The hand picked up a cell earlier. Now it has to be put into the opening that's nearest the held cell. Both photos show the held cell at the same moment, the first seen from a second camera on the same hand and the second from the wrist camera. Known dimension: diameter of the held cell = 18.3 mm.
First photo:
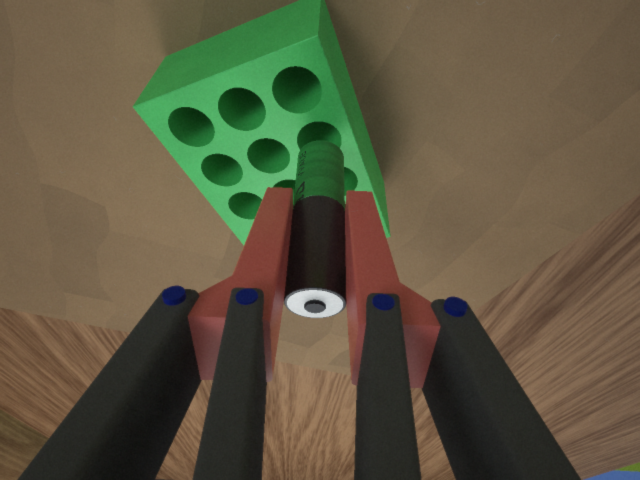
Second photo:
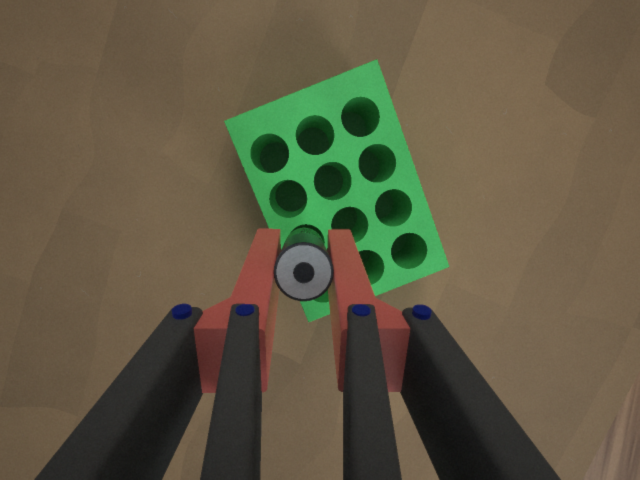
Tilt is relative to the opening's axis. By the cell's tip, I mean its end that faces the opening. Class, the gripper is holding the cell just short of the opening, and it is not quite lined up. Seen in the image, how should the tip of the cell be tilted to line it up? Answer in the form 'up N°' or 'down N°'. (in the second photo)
up 3°
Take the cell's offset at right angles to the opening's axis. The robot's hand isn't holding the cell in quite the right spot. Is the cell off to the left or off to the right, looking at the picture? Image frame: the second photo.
It's off to the left.
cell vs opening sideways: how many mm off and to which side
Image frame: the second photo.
1.0 mm, left
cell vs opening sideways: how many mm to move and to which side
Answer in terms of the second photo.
1.0 mm, right
